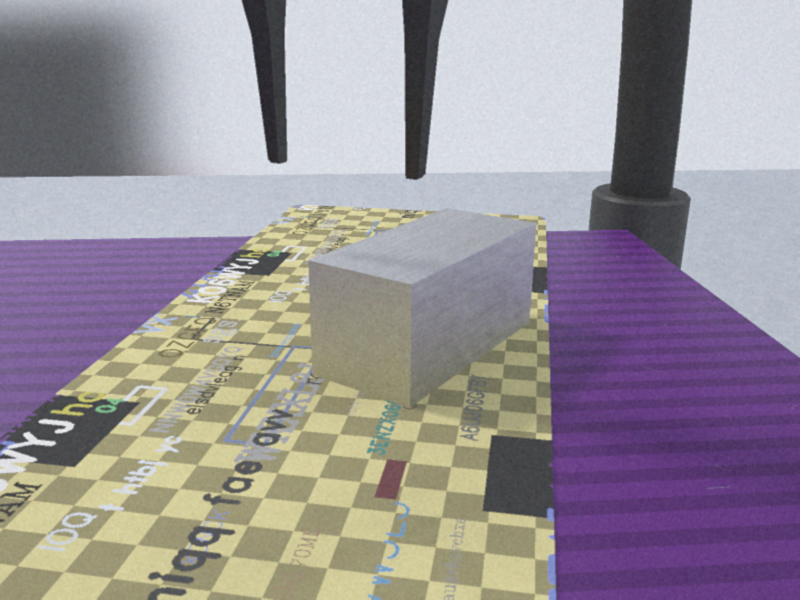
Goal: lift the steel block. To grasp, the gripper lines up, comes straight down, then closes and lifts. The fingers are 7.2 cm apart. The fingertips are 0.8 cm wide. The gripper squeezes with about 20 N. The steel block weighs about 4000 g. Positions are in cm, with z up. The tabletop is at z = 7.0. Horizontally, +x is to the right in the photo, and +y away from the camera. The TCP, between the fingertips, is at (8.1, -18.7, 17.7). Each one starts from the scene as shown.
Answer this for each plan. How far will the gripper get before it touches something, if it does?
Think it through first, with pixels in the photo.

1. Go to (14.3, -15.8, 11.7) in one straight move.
Path of the gripper's tip: (343, 170) to (463, 268)
Height above the table: 10.7 cm to 4.7 cm
After 6.8 cm, a finger hits the steel block at (373, 235).
Answer: About 6.8 cm

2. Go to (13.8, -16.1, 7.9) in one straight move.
Path of the gripper's tip: (343, 170) to (451, 334)
Height above the table: 10.7 cm to 0.9 cm
After 5.2 cm, a finger hits the steel block at (465, 258).
Answer: About 5.2 cm

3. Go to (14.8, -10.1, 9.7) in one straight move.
Path of the gripper's tip: (343, 170) to (461, 269)
Height above the table: 10.7 cm to 2.7 cm
After 7.5 cm, a finger hits the steel block at (486, 239).
Answer: About 7.5 cm
